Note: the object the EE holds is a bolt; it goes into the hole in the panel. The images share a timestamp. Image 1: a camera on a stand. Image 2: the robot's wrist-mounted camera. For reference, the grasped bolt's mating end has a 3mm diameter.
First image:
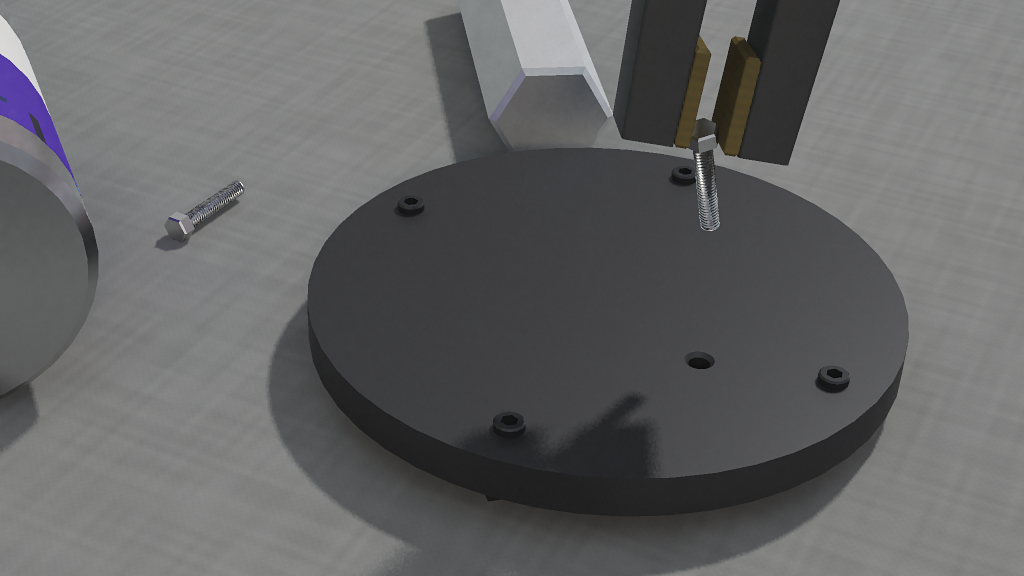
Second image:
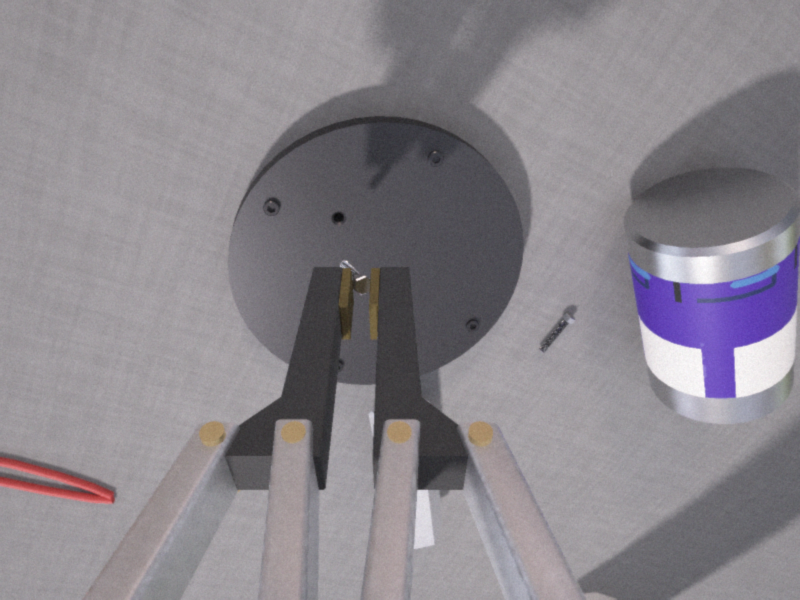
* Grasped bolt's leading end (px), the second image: [344, 265]
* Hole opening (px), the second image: [338, 218]
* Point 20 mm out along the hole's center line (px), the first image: [711, 252]
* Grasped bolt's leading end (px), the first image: [710, 225]
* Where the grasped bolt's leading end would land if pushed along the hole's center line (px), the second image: [339, 232]
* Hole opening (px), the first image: [699, 360]
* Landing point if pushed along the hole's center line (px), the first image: [696, 343]
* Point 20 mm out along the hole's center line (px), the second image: [343, 247]

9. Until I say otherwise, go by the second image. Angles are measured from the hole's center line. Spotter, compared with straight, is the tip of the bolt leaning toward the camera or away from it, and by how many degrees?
Away from the camera, 10°
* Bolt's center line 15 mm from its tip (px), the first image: [703, 150]
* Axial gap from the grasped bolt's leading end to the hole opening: 22 mm

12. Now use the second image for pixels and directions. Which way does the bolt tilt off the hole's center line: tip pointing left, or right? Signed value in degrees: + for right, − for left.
-12

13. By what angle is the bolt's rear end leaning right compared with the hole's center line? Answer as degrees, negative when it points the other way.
12

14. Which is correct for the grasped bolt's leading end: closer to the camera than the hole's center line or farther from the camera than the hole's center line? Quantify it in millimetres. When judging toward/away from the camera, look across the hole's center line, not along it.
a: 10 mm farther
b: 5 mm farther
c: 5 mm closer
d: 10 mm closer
b

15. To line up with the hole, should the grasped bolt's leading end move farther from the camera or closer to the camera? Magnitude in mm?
Closer, 5 mm
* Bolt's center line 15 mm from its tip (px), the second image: [359, 280]
